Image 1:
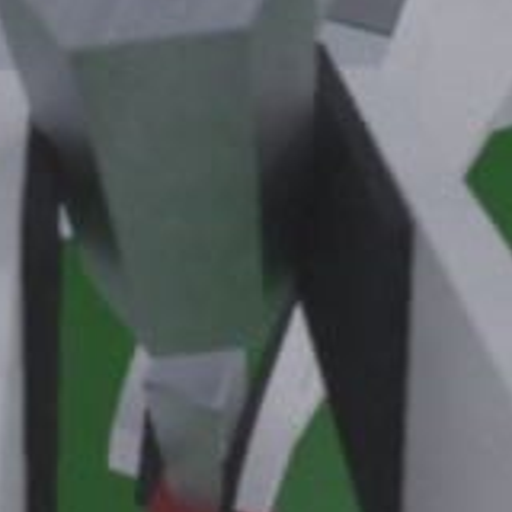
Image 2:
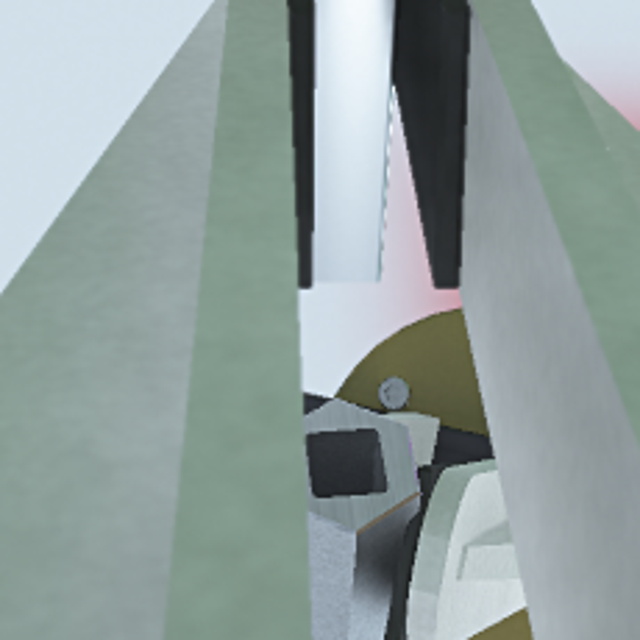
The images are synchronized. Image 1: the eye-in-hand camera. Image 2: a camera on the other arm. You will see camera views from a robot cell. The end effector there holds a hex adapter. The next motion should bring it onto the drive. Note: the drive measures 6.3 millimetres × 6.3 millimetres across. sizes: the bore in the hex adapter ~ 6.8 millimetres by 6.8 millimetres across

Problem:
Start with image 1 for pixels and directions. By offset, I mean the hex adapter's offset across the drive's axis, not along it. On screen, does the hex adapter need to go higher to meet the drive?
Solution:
Yes
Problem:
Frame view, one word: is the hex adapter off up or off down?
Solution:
down
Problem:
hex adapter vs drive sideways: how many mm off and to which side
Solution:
1.2 mm, right
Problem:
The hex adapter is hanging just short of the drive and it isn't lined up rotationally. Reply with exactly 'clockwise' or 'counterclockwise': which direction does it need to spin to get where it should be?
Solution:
counterclockwise
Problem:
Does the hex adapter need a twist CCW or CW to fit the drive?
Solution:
It needs a 5.5° twist CCW.
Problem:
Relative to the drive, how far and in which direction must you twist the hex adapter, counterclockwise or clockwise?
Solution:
Twist it 5.5° counterclockwise.
